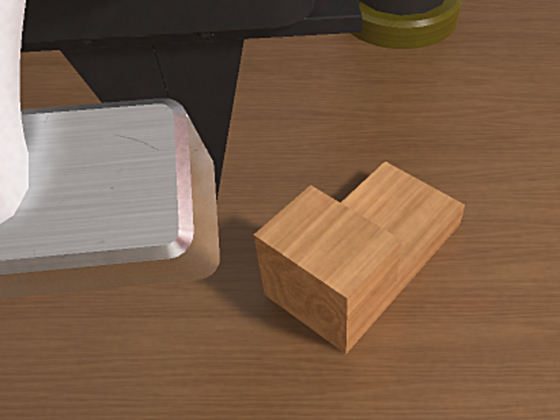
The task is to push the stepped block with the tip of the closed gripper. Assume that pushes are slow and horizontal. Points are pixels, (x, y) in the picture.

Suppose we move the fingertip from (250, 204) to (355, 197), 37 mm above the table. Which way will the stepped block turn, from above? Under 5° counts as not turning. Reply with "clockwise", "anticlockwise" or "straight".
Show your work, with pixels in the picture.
In the picture, it goes mostly right.
The center of mass is at (351, 252). Projected to the push's height, it's at (352, 228).
The push's line passes above the center of mass.
Pushing right, above the center of mass, turns it clockwise.
Answer: clockwise
